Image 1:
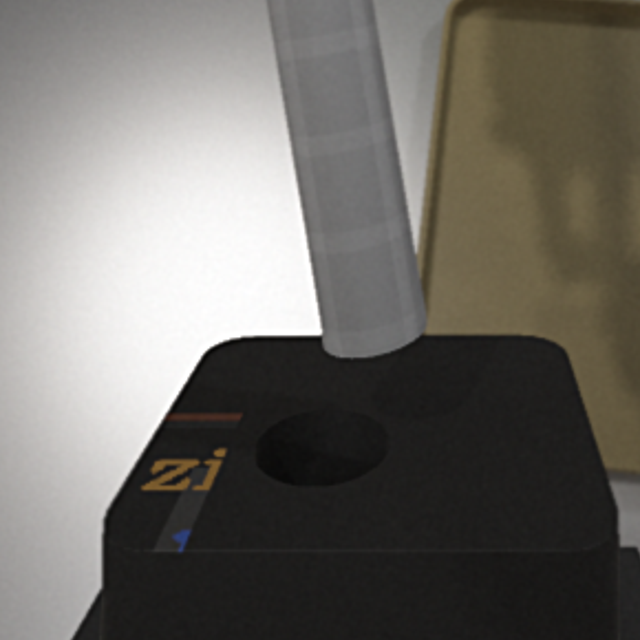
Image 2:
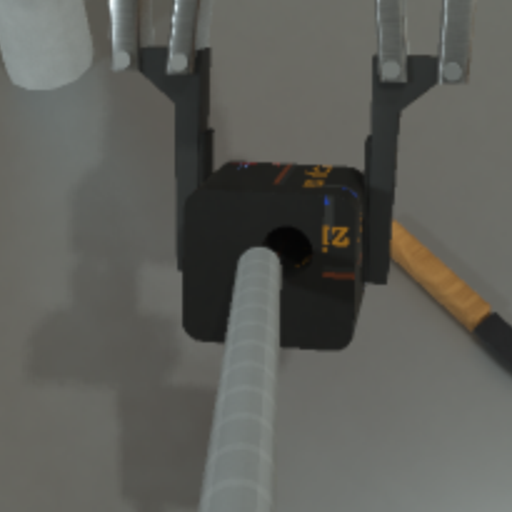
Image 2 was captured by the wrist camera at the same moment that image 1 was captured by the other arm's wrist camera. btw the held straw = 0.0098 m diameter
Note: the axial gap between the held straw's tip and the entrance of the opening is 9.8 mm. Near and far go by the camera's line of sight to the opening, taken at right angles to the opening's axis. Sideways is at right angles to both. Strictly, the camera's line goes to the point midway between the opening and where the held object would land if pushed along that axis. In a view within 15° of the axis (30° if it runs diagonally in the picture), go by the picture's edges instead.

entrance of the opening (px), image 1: x=322, y=445
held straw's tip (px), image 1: x=375, y=331
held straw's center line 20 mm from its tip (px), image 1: x=339, y=117
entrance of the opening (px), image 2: x=287, y=252
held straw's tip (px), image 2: x=259, y=268
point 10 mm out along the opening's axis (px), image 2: x=279, y=265
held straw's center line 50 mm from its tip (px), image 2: x=250, y=362
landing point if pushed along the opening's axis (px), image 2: x=267, y=255
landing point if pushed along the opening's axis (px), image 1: x=375, y=438
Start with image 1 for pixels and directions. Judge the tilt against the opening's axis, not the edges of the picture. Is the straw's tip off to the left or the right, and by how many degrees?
The right, 10°
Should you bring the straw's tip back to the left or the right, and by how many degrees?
The left, 10°
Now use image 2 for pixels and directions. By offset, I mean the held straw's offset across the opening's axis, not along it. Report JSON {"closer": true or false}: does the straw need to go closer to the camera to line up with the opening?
{"closer": true}
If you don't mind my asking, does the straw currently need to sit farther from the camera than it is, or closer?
closer
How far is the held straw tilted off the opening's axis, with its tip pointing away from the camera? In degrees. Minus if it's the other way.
5
